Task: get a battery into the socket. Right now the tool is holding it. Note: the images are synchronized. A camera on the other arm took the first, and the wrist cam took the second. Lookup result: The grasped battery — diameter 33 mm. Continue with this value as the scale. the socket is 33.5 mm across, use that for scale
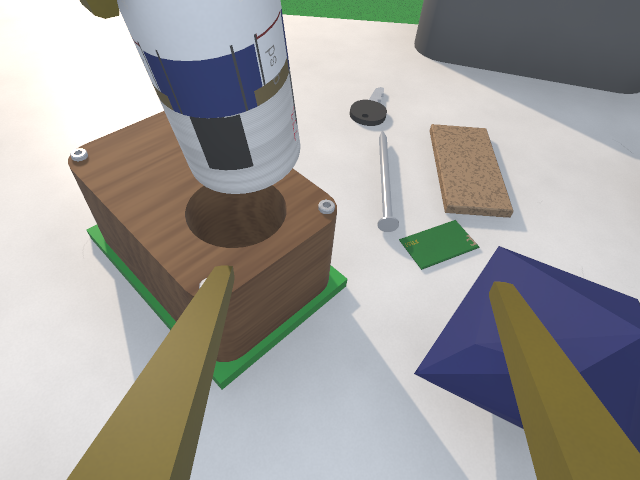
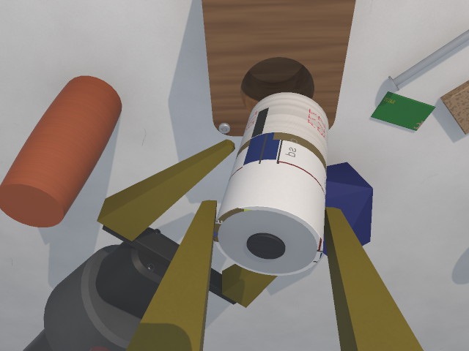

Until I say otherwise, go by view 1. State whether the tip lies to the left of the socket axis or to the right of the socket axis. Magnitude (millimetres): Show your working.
Tip at [244, 151], socket at [236, 209]
Gap along the axis ≈ 23.9 mm
Pushed straight in, it lands at [250, 208]
Its miss has a component of 13.5 px to the right
Scale that way ≈ 3.02 px/mm
Offset = 13.5 / 3.02 = 4.5 mm
Answer: Right, 4.5 mm
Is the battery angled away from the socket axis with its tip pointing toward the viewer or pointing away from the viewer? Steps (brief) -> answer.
If it were straight, the battery would be seen about 52° from end-on
It's seen about 47° from end-on
Its tail end leans 52 - 47 = 5° toward the viewer, so its tip points away from the viewer
Answer: Away
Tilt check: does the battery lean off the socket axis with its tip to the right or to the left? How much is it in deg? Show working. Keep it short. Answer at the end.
Tip at [244, 151]
30 mm back along its center line: [219, 60]
If it were straight, that would be at [236, 53]
The difference has a component of 17.7 px to the left
At about 4.21 px/mm, that's 17.7 / 4.21 = 4.2 mm
Its tail end leans asin(4.2 / 30) = 8° that way, so its tip points to the right
Answer: Right, 8°
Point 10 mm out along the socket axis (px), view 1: [233, 187]
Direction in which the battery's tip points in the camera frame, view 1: [0.06, 0.56, 0.83]
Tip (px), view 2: [287, 127]
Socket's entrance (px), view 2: [277, 91]
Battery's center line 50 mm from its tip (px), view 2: [271, 217]
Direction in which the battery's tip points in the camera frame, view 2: [0.21, -0.67, 0.72]
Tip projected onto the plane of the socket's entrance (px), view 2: [284, 96]
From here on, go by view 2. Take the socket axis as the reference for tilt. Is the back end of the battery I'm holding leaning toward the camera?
Yes.
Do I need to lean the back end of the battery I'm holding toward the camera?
No.
